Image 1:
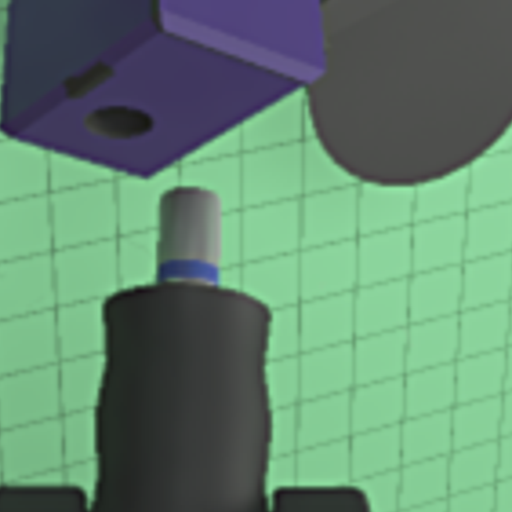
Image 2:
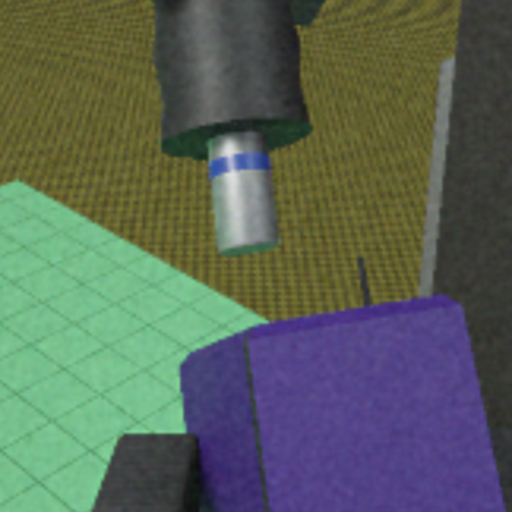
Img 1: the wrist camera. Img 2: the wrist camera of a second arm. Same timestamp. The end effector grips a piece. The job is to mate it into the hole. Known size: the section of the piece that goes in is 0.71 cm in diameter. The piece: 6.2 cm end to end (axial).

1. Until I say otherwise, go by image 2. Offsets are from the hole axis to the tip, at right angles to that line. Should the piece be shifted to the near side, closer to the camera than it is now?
No
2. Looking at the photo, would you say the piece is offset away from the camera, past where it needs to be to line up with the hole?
No
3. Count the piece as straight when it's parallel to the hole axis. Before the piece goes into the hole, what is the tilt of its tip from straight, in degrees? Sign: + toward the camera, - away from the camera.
+2°
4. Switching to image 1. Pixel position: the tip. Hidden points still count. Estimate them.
x=190, y=198
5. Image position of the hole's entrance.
x=118, y=122
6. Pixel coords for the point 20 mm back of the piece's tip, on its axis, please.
x=184, y=383
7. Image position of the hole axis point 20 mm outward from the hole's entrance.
x=114, y=293
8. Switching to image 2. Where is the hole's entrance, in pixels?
x=309, y=327
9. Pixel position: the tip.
x=248, y=249
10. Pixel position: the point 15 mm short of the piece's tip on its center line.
x=234, y=121
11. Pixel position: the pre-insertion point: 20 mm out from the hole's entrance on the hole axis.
x=283, y=156
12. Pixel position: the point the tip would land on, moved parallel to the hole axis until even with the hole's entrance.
x=260, y=333
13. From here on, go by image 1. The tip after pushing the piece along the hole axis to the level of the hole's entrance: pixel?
x=189, y=125
